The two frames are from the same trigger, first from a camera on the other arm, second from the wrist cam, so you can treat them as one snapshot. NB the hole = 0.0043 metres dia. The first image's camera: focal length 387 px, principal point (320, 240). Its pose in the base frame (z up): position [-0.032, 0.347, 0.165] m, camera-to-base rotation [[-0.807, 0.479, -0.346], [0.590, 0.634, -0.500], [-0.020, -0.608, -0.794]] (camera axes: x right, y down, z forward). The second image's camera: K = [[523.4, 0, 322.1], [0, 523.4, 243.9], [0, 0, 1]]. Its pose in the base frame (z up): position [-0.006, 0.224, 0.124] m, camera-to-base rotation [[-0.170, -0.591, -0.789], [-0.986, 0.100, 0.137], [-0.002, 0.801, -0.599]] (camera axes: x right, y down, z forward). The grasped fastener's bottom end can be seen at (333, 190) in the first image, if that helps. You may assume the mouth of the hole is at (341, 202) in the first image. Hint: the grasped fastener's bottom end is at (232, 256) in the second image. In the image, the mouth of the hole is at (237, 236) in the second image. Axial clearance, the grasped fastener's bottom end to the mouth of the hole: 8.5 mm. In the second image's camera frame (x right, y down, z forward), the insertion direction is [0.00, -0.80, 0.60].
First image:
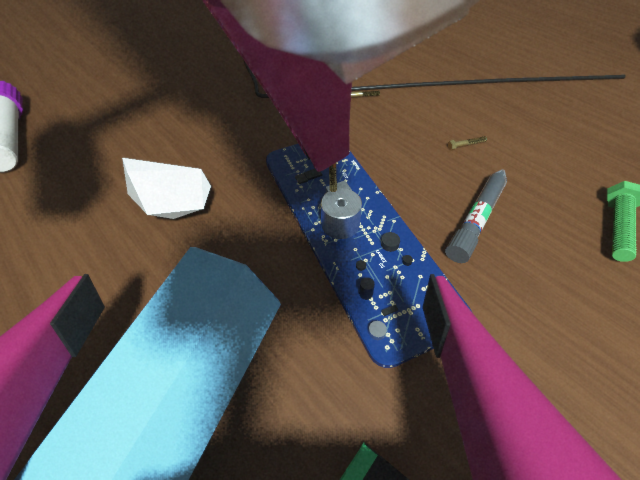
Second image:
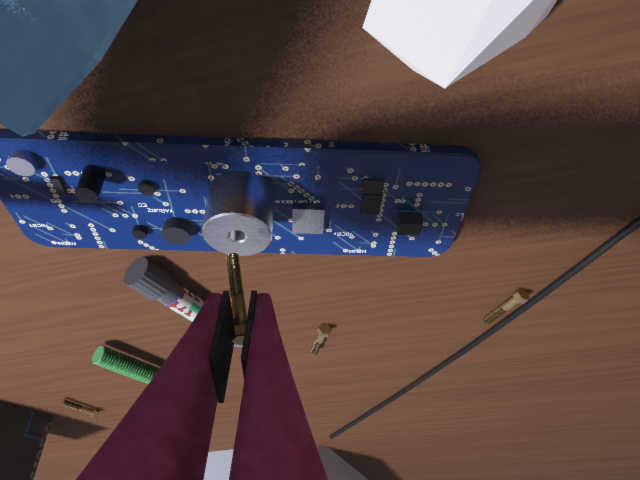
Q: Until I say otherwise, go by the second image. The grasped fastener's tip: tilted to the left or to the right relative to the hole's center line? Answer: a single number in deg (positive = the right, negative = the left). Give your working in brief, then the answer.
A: Tip at (232, 256)
20 mm back along its center line: (242, 335)
If it were straight, that would be at (222, 334)
The difference has a component of 20.2 px to the right
At about 4.85 px/mm, that's 20.2 / 4.85 = 4.2 mm
Its rear end leans asin(4.2 / 20) = 12° that way, so its tip points to the left
Answer: -12
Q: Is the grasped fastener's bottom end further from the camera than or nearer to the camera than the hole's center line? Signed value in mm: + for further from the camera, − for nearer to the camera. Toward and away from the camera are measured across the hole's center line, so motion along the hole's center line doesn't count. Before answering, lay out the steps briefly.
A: The second image: tip at (232, 256), hole at (237, 236)
The first image: tip at (333, 190), hole at (341, 202)
Let g be the gap along the axis, d the offset away from the second image's camera, and s the offset to the right in the second image
s ≈ -0.5 mm
In the second image it looks 4.6 mm out along the axis: 0.8 g + 0.6 d = 4.6
In the first image it looks -3.3 mm across the axis (right is positive): 0.95 d - 0.31 s = -3.3
Solving: g = 8.5 mm, d = -3.6 mm
Answer: -3.6
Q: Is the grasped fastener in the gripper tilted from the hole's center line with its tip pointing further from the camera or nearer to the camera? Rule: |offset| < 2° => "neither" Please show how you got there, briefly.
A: Tip at (232, 256)
20 mm back along its center line: (242, 335)
If it were straight, that would be at (222, 334)
The difference has a component of 1.1 px further from the camera
At about 2.18 px/mm, that's 1.1 / 2.18 = 0.5 mm
Its rear end leans asin(0.5 / 20) = 1° that way, so its tip points nearer to the camera
Answer: neither
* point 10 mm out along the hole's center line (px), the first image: (341, 185)
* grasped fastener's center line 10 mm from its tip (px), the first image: (332, 168)
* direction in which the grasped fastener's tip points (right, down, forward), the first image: [0.05, 0.76, 0.65]
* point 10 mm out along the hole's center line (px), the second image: (232, 270)
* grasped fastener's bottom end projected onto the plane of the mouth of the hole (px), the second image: (236, 227)
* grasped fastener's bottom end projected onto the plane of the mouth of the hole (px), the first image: (333, 204)
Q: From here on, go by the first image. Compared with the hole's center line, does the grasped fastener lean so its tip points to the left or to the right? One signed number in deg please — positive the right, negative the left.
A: 2
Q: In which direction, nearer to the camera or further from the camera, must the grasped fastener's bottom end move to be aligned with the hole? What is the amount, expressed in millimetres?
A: 1.5 mm further
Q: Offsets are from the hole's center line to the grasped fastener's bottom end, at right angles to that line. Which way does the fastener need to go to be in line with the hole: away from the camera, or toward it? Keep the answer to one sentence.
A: It needs to go away from the camera.
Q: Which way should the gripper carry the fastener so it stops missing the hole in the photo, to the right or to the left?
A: It should carry it to the right.
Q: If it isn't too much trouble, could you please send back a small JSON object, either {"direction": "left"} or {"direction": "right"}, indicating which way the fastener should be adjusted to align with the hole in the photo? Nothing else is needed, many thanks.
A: {"direction": "right"}
